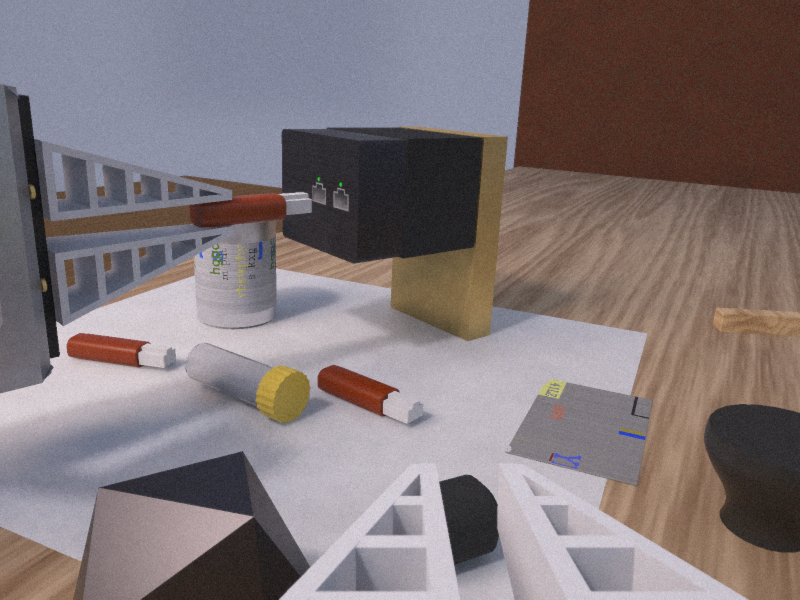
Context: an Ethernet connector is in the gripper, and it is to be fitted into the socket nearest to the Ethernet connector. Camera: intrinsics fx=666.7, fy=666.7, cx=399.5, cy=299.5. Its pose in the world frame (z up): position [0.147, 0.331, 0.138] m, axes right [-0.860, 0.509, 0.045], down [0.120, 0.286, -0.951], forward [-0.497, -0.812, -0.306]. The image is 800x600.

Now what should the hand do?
It's lined up and straight, so guide it straight in.
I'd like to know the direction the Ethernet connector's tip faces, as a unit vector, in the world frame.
[-0.99, -0.15, 0.00]
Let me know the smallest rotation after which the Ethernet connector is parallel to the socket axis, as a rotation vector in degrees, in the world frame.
[0, 0, 0]
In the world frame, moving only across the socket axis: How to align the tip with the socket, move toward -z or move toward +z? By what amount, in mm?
0.0 mm
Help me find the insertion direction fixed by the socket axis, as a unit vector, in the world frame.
[-0.99, -0.15, 0.00]
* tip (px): (305, 204)
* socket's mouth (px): (341, 201)
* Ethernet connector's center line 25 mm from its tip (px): (260, 207)
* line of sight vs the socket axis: 56°
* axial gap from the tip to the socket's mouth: 21.0 mm
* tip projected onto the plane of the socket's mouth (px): (341, 201)
